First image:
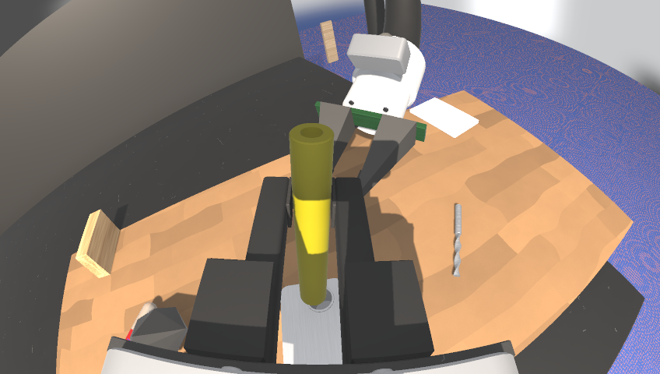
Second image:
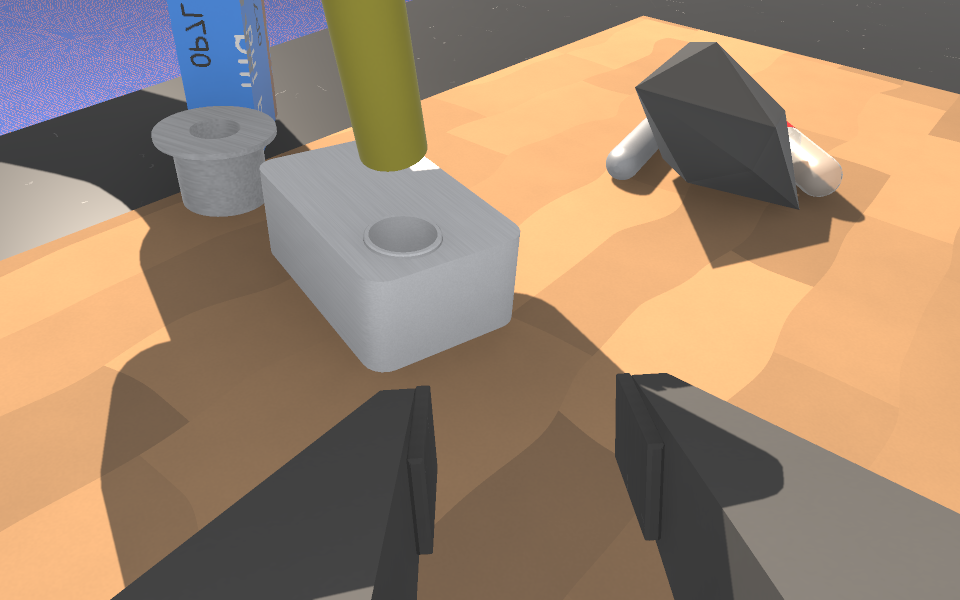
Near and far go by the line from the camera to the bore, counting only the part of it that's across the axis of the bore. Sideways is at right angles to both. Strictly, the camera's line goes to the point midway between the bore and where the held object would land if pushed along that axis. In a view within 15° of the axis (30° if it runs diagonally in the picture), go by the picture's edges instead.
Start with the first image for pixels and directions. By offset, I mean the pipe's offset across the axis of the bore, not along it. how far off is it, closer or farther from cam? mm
closer, 5.1 mm
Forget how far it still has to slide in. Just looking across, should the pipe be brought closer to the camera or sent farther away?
farther away
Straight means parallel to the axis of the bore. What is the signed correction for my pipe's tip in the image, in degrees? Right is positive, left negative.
14°
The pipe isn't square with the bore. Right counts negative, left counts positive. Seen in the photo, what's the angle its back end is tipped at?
-14°
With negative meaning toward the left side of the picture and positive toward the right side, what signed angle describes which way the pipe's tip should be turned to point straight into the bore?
+14°
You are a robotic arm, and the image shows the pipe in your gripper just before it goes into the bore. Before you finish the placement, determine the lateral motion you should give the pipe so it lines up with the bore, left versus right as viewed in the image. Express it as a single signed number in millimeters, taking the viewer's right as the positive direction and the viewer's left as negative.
+2.6 mm
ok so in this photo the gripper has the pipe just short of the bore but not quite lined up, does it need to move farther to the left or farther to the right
farther to the right
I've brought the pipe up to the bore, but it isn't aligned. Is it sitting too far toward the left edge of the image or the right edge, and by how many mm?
The left edge, 2.6 mm
